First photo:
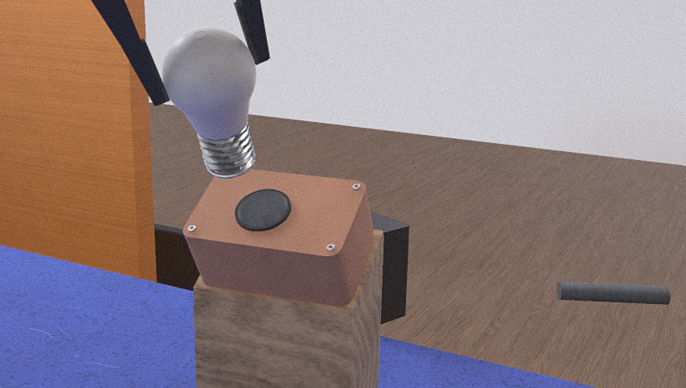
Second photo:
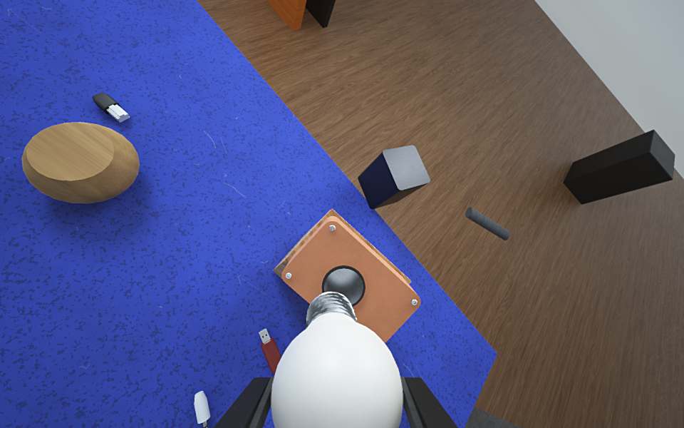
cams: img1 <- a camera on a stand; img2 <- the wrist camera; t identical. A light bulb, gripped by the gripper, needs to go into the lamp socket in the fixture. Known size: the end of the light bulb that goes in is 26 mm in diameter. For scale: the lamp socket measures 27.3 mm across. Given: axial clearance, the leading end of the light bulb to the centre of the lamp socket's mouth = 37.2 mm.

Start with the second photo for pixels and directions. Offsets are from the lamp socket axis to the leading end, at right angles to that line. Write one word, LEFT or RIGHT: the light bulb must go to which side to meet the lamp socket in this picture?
RIGHT
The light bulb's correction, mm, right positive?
9 mm
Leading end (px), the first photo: (231, 163)
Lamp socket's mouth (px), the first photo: (262, 208)
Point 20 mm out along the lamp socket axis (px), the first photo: (254, 181)
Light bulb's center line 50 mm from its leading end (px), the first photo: (211, 80)
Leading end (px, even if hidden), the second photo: (330, 313)
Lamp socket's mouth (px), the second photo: (343, 287)
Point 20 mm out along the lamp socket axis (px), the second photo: (344, 299)
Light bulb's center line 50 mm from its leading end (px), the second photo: (336, 380)
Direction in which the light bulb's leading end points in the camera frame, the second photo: [-0.09, -0.07, 0.99]
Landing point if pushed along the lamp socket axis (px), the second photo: (331, 287)
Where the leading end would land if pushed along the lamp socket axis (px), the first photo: (247, 214)
